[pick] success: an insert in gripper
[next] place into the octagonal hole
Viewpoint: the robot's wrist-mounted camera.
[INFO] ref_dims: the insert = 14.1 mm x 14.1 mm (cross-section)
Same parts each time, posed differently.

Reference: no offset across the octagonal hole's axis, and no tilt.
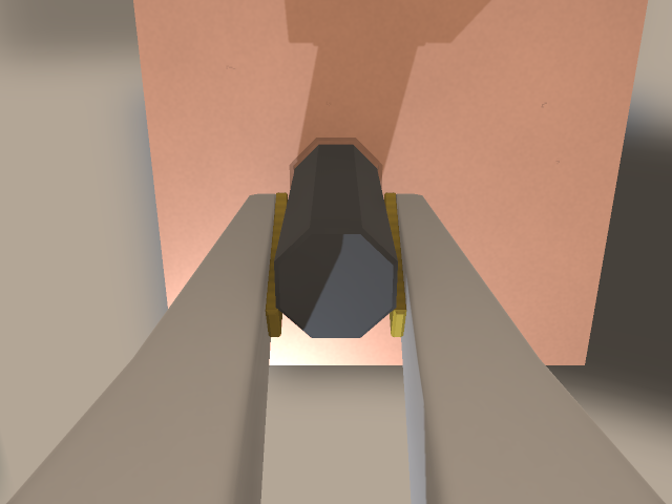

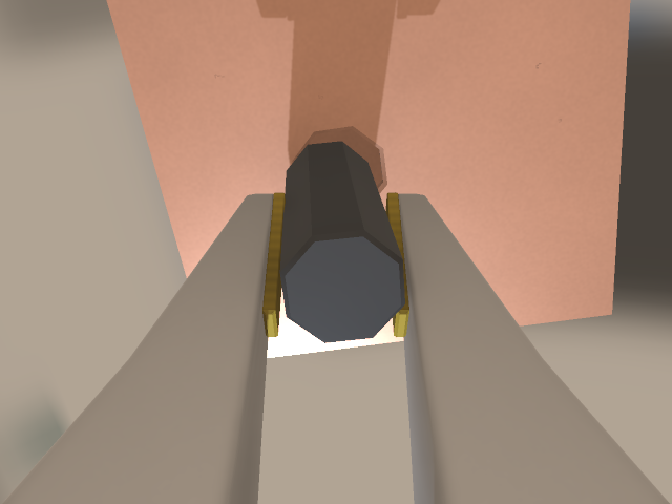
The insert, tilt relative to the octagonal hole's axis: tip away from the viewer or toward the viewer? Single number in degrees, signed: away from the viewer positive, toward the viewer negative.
+3
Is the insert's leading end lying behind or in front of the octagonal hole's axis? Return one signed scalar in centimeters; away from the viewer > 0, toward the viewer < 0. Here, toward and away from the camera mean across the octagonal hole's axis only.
+0.1
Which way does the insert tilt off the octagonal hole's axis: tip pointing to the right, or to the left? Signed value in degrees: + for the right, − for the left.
-2
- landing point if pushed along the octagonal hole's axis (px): (328, 178)
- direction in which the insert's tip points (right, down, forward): [-0.05, -0.40, 0.91]

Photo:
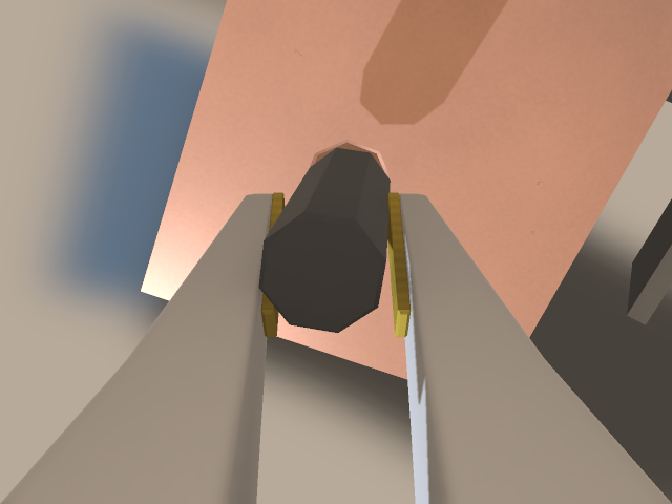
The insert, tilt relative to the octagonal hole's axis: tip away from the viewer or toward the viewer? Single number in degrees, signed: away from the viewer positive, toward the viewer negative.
+4
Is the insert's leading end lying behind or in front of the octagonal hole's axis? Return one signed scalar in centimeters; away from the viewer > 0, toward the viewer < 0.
-0.3
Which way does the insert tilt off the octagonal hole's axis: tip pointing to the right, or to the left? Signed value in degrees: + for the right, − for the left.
+5
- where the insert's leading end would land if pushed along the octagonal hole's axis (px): (346, 170)
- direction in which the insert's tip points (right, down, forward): [0.09, -0.33, 0.94]

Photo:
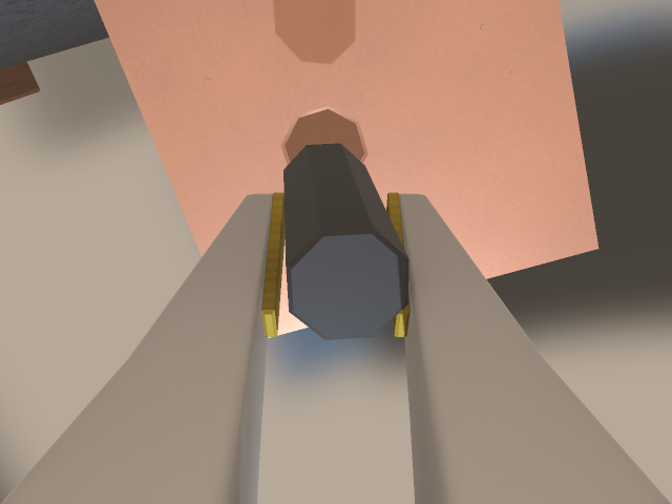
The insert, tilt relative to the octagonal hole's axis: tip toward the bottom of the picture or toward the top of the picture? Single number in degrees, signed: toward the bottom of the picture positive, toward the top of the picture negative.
0
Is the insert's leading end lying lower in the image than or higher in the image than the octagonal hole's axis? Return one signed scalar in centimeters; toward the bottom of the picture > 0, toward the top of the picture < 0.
+0.2
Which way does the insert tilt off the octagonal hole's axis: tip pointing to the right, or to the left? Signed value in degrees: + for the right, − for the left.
-5
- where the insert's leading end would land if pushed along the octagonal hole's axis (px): (326, 158)
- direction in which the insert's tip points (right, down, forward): [-0.08, -0.39, 0.92]

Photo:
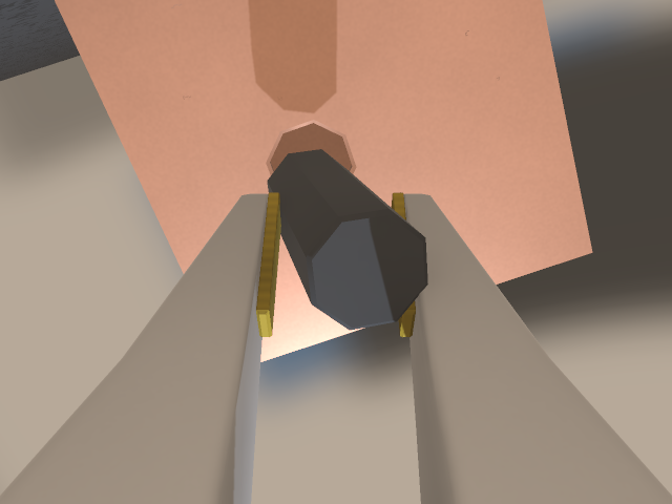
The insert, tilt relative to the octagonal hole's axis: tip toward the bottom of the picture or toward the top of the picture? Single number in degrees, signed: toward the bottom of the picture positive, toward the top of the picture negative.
+3
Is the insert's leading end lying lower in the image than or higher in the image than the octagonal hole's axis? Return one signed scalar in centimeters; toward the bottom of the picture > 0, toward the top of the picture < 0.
+0.1
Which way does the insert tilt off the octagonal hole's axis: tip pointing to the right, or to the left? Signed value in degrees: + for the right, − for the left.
-8
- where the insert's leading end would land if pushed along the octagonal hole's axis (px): (307, 172)
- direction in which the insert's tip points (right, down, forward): [-0.21, -0.31, 0.93]

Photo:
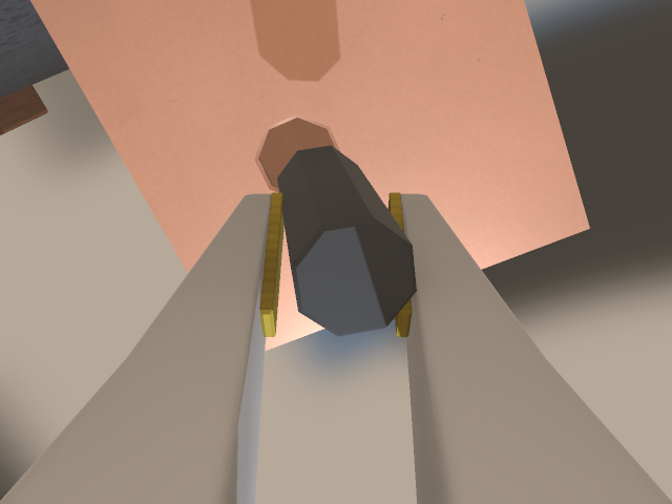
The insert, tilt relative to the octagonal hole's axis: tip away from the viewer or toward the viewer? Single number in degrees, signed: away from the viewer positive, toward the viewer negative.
+4
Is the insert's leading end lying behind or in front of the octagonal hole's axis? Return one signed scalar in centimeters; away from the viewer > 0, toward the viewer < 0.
0.0
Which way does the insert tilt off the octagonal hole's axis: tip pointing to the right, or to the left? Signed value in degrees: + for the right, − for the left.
-6
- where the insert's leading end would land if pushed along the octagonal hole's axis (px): (320, 162)
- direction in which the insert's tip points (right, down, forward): [-0.12, -0.35, 0.93]

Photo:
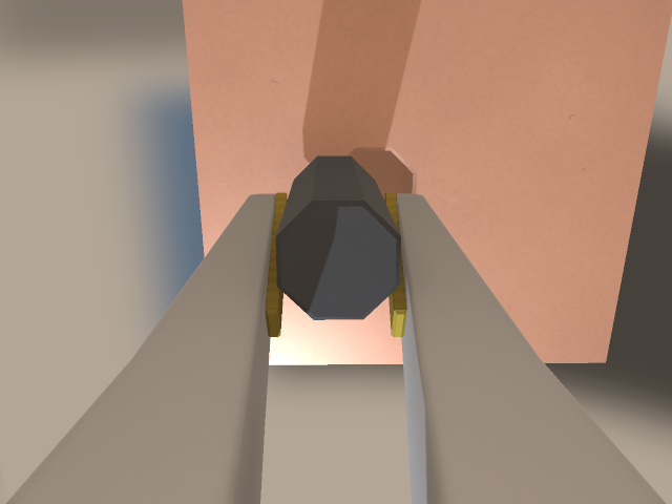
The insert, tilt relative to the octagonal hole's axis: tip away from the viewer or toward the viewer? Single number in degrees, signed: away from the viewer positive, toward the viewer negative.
+7
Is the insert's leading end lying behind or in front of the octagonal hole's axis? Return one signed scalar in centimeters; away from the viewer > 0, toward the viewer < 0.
-0.2
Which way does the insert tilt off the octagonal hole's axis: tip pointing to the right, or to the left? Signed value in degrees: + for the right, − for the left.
-1
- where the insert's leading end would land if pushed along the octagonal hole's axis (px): (333, 187)
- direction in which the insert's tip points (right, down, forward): [-0.01, -0.27, 0.96]

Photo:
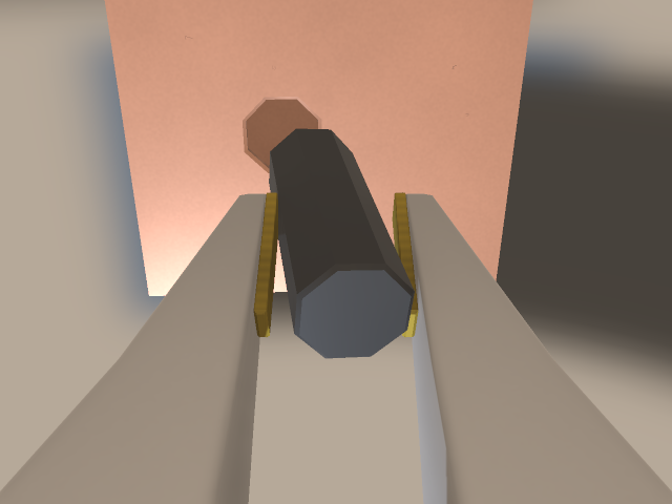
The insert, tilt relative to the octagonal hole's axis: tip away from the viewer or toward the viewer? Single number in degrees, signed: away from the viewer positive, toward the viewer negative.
-6
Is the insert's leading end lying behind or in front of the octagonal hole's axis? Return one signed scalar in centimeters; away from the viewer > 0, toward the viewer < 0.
-0.2
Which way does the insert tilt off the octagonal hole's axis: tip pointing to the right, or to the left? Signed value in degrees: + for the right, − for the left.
-5
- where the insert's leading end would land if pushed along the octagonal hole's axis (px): (306, 127)
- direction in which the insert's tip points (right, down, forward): [-0.16, -0.54, 0.83]
